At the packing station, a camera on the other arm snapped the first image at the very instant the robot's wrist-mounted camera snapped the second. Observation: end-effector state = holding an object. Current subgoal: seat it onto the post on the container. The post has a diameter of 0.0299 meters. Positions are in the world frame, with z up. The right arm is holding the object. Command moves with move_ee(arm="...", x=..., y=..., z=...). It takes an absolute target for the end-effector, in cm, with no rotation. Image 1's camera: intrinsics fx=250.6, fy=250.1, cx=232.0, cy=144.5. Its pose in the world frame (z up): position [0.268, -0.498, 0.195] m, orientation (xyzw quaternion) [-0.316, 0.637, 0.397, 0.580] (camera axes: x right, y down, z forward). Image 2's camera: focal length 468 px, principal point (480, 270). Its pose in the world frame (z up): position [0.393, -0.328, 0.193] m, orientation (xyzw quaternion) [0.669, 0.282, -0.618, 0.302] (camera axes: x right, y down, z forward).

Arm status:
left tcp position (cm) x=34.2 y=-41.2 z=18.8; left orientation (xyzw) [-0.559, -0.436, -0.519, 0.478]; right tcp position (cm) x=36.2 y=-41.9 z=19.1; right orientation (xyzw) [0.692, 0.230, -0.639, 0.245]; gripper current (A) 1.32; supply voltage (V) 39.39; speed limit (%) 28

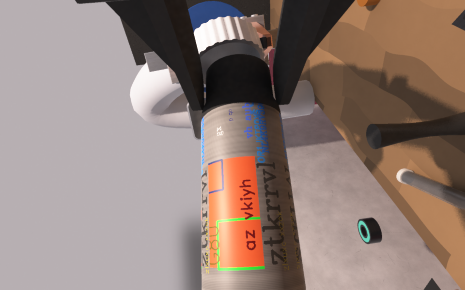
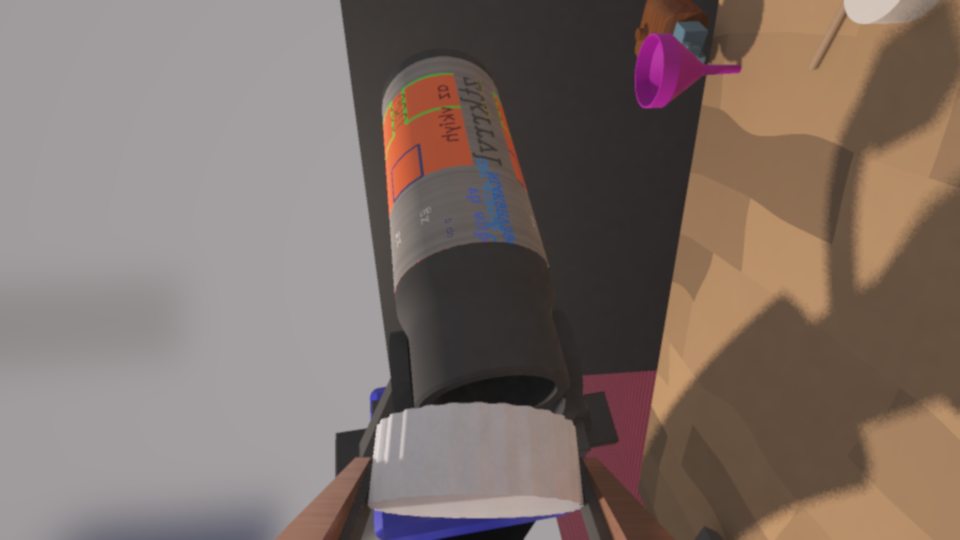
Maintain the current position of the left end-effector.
move_ee(arm="left", x=34.2, y=-41.2, z=18.8)
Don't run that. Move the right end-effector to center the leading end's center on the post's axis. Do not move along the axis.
move_ee(arm="right", x=36.2, y=-41.9, z=18.7)
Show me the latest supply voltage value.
39.39 V
